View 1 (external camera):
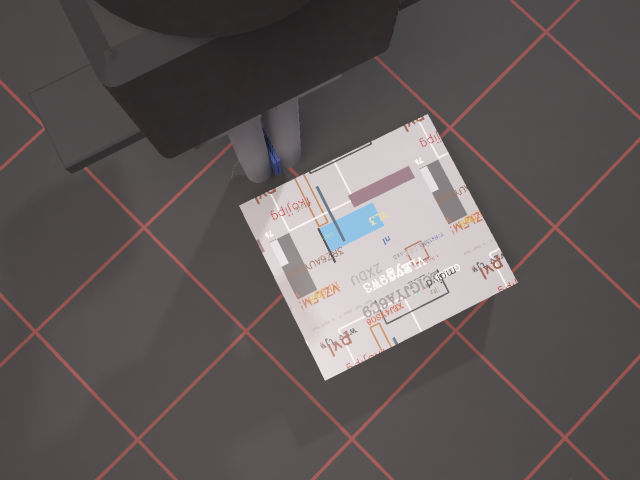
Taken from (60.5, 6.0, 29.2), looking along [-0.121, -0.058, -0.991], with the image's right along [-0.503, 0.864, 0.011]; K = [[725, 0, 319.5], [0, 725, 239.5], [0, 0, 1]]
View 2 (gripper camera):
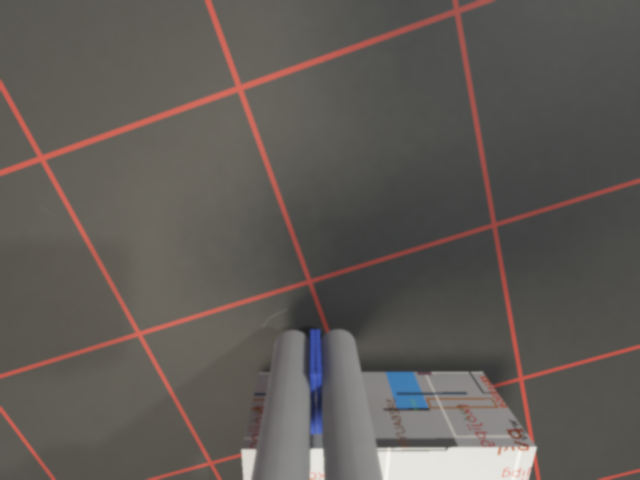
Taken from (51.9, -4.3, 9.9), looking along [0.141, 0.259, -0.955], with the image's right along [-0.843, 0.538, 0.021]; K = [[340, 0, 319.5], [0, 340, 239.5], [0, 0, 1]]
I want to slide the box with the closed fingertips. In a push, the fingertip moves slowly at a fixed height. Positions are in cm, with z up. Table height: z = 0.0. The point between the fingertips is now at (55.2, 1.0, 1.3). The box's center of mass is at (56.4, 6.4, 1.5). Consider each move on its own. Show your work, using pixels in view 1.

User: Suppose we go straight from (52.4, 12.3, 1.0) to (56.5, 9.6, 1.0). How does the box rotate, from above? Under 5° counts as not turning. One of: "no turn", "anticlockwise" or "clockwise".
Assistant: Center of mass: (374, 248)
Path: (553, 239) to (443, 294)
Looking along the push, its line passes 2.8 cm left of the center of mass.
Pushing on the left turns it clockwise.
Answer: clockwise

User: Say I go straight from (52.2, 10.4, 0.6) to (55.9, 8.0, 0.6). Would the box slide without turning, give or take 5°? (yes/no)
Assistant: Center of mass: (374, 248)
Path: (508, 213) to (412, 261)
Looking along the push, its line passes 1.1 cm left of the center of mass.
Pushing on the left turns it clockwise.
Answer: no

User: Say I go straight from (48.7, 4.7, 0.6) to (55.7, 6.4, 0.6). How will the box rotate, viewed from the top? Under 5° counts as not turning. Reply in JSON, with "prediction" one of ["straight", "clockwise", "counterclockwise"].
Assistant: Center of mass: (374, 248)
Path: (428, 71) to (381, 239)
Looking along the push, its line passes 0.2 cm left of the center of mass.
The fingertip meets that side 35° from head-on, so it slides along it, and the force ends up left of the center of mass.
That turns it clockwise.
Answer: {"prediction": "clockwise"}

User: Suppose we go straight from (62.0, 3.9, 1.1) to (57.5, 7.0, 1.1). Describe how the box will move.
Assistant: Center of mass: (374, 248)
Path: (243, 343) to (371, 281)
Looking along the push, its line passes 1.1 cm right of the center of mass.
Pushing on the right turns it counterclockwise.
Answer: It slides, and turns counterclockwise by about 15° (seen from above).

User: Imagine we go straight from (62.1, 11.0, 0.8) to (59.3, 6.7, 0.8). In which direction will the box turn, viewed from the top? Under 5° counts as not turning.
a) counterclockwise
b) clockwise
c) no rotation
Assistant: Center of mass: (374, 248)
Path: (403, 440) to (343, 320)
Looking along the push, its line passes 2.2 cm left of the center of mass.
Pushing on the left turns it clockwise.
Answer: b

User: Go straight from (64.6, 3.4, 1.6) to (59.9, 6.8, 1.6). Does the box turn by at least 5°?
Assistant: Center of mass: (374, 248)
Path: (195, 398) to (338, 334)
Looking along the push, its line passes 2.4 cm right of the center of mass.
Pushing on the right turns it counterclockwise.
Answer: Yes
